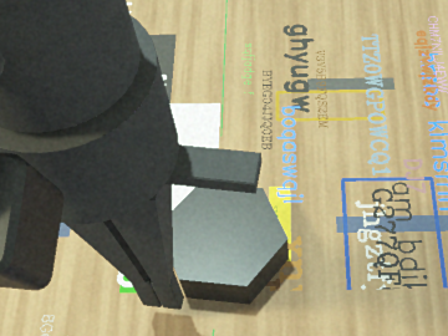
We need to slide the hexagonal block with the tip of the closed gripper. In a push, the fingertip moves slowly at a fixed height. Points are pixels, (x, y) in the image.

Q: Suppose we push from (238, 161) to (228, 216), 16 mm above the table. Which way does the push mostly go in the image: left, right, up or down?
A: down

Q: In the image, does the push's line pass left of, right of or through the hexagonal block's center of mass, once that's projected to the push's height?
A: Through it

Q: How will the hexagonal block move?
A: It slides along with almost no turn.
